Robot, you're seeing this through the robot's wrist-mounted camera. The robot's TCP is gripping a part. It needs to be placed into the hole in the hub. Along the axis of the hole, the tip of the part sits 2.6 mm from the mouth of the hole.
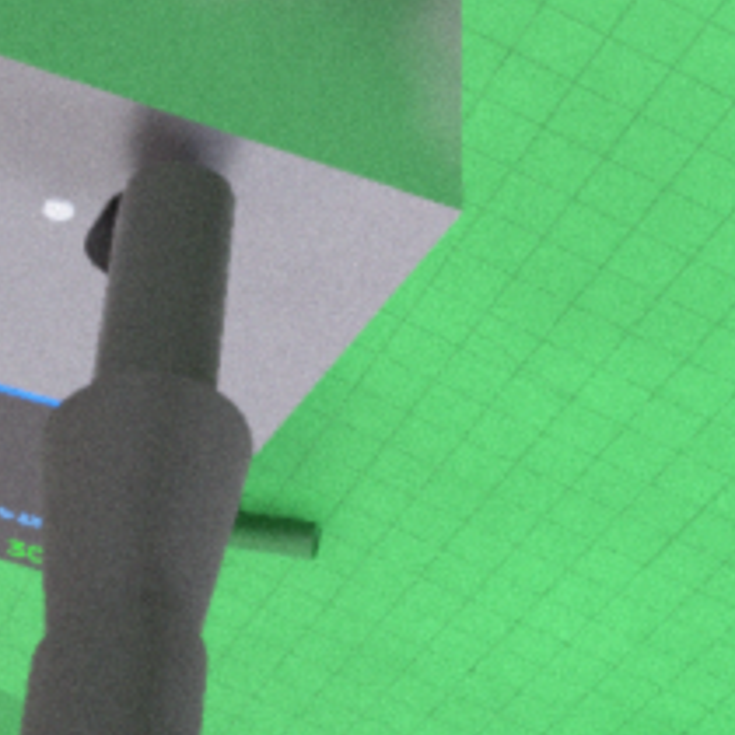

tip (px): (176, 208)
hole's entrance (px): (156, 237)
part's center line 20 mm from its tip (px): (144, 461)
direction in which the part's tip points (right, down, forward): [0.00, -0.72, 0.70]
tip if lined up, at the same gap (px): (152, 265)
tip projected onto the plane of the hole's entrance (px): (179, 179)
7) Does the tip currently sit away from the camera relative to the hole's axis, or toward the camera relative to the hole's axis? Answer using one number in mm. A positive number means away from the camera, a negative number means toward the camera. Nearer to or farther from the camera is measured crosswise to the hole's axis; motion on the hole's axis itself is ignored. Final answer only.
-6.8
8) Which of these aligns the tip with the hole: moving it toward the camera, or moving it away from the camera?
away
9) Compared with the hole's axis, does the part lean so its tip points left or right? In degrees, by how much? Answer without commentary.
0°
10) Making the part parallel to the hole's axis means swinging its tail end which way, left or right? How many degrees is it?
0°
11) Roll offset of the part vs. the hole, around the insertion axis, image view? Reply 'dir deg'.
ccw 12
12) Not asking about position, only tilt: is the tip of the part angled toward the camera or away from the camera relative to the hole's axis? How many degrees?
0°
